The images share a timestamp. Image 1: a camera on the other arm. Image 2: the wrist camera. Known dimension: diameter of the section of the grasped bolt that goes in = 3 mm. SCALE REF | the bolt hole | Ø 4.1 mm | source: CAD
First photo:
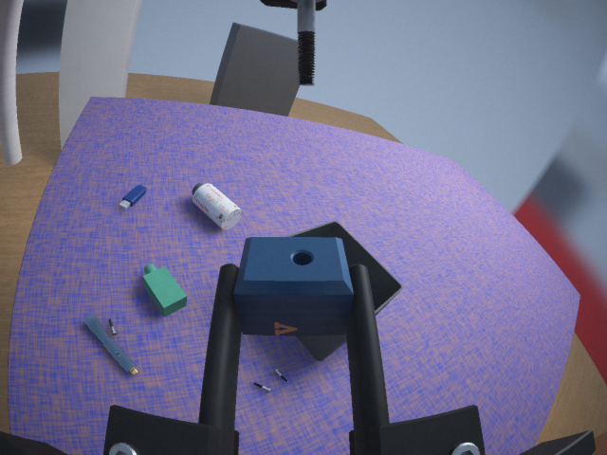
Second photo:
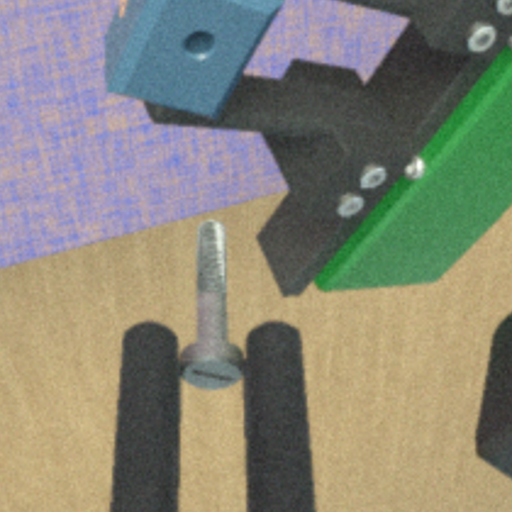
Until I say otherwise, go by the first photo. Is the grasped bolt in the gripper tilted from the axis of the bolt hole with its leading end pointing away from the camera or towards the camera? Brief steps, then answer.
If it were straight, the grasped bolt would be seen about 84° from end-on
It's seen about 92° from end-on
Its tail end leans 92 - 84 = 8° away from the camera, so its leading end points towards the camera
Final answer: towards
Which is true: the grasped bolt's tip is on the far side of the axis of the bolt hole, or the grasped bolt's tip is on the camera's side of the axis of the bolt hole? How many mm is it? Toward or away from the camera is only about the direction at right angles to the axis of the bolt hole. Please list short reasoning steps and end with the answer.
The first photo: leading end at (306, 85), bolt hole at (302, 257)
The second photo: leading end at (211, 229), bolt hole at (199, 45)
Let g be the gap along the axis, d the offset away from the first photo's camera, and s the offset to the right in the first photo
s ≈ 0.0 mm
In the first photo it looks 27.5 mm out along the axis: 0.76 g + 0.65 d = 27.5
In the second photo it looks 18.7 mm out along the axis: 0.59 g - 0.46 d - 0.66 s = 18.7
Solving: g = 33.8 mm, d = 2.7 mm
Final answer: 2.7 mm to the far side
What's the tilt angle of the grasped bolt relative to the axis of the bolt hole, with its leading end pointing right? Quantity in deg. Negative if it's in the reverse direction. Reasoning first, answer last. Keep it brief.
Leading end at (306, 85)
10 mm back along its center line: (306, 27)
If it were straight, that would be at (307, 26)
The difference has a component of 1.0 px left
At about 6.28 px/mm, that's 1.0 / 6.28 = 0.2 mm
Its tail end leans asin(0.2 / 10) = 1° that way, so its leading end points right
Final answer: 1
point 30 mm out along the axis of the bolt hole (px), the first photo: (305, 110)
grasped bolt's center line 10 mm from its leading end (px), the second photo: (211, 307)
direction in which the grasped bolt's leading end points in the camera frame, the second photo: [-0.01, -0.71, 0.70]
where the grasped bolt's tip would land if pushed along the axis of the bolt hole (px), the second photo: (180, 39)
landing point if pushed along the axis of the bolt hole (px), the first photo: (302, 248)
